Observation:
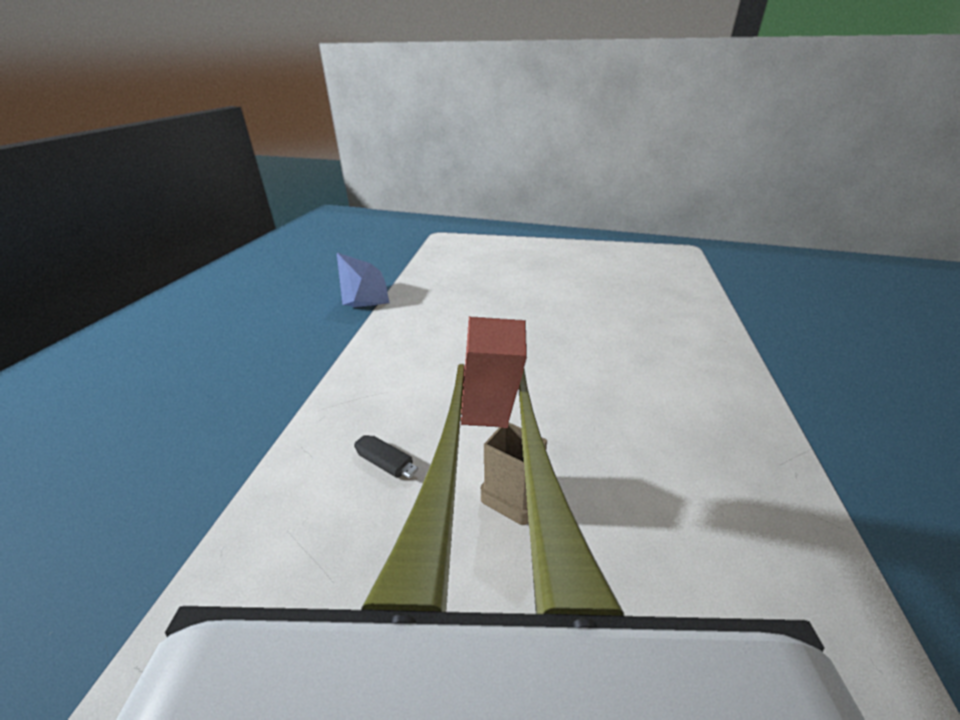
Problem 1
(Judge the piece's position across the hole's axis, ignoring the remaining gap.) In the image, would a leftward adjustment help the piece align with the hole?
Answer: No

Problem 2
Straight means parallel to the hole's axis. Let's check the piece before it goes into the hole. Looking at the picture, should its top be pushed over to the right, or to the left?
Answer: Left

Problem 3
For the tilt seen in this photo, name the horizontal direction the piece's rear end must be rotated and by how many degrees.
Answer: Left, 5.9°

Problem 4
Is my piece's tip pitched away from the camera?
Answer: Yes.

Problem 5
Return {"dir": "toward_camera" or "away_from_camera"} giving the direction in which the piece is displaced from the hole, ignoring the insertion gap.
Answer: {"dir": "toward_camera"}

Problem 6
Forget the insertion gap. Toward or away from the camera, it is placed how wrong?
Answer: Too much toward the camera

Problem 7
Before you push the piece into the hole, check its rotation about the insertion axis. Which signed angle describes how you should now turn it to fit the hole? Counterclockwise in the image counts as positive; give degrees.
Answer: -33.6°

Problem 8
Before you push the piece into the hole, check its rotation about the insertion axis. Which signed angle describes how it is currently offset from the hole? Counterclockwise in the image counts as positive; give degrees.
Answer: +33.6°
